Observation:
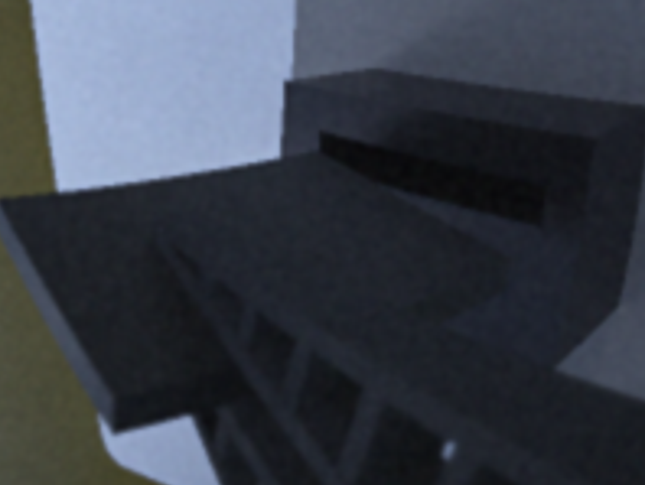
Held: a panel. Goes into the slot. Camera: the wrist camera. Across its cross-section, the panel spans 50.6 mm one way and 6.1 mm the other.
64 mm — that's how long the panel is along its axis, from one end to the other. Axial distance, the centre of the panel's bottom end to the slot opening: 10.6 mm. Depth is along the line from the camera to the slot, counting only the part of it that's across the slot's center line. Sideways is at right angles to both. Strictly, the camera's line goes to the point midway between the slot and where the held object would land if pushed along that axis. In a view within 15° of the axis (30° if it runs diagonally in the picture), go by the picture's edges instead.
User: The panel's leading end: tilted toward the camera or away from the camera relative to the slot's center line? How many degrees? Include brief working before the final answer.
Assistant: If it were straight, the panel would be seen about 40° from end-on
It's seen about 49° from end-on
Its tail end leans 49 - 40 = 9° away from the camera, so its leading end points toward the camera
So: 9° toward
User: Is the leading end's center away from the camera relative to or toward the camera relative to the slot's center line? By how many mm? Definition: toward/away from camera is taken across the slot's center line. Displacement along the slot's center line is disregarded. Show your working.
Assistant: Leading end at (401, 214), slot at (420, 177)
Gap along the axis ≈ 10.6 mm
Pushed straight in, it lands at (435, 200)
Its miss has a component of 7.0 px toward the camera
Scale that way ≈ 4.27 px/mm
Offset = 7.0 / 4.27 = 1.6 mm
So: 1.6 mm toward
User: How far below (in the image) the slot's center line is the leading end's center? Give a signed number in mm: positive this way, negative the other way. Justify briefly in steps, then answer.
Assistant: Leading end at (401, 214), slot at (420, 177)
Gap along the axis ≈ 10.6 mm
Pushed straight in, it lands at (435, 200)
Its miss has a component of 26.6 px down in the image
Scale that way ≈ 5.19 px/mm
Offset = 26.6 / 5.19 = 5.1 mm
So: 5.1
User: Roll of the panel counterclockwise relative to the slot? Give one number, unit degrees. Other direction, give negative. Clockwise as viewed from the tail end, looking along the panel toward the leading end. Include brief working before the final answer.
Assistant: Across its leading end, its midline runs from (398, 229) to (404, 198)
Matched to the slot, that would run from (399, 229) to (402, 198)
So it's rolled about 7° clockwise
So: -7
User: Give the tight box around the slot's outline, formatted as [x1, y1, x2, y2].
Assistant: [319, 133, 545, 228]
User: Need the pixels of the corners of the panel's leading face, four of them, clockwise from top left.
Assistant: (317, 150), (513, 258), (505, 291), (314, 177)
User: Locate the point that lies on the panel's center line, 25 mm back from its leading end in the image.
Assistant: (284, 248)
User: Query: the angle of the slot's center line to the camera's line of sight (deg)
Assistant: 38
